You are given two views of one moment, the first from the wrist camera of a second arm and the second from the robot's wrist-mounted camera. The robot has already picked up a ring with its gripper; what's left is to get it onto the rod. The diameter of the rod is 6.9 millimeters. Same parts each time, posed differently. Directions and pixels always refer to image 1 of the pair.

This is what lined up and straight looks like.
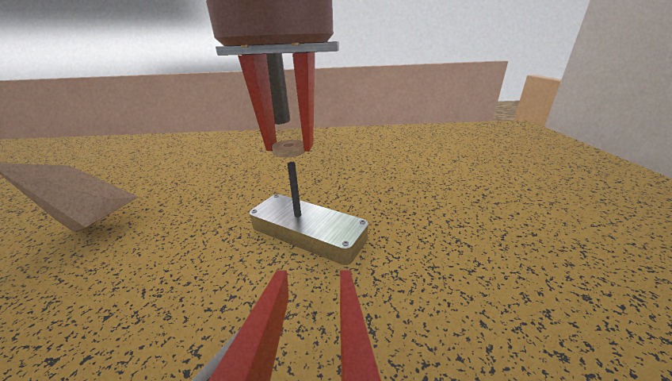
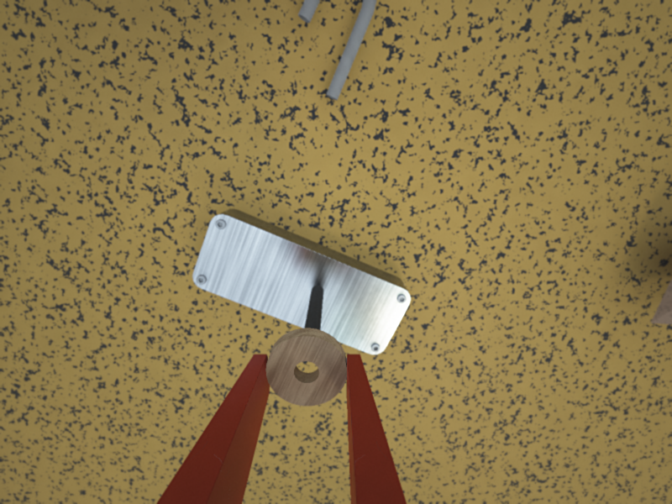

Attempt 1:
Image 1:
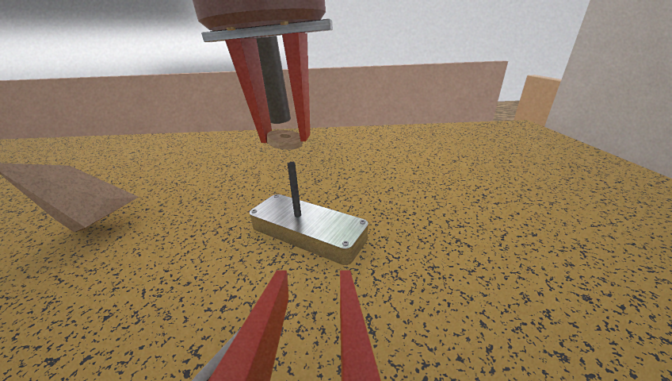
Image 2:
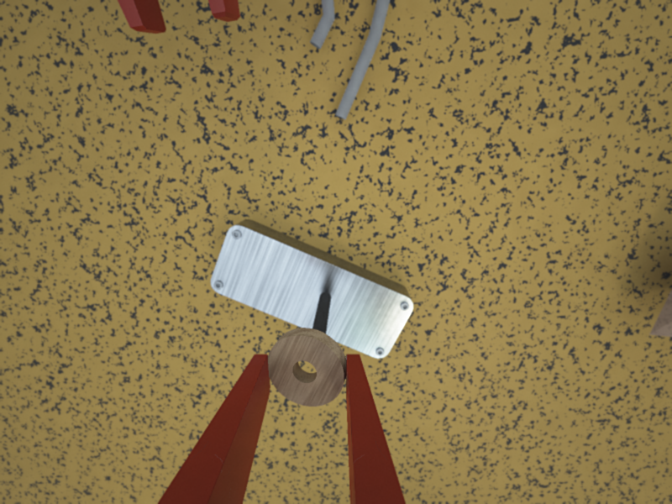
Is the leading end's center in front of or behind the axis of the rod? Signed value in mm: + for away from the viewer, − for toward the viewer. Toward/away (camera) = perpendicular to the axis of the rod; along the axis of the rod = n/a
-8
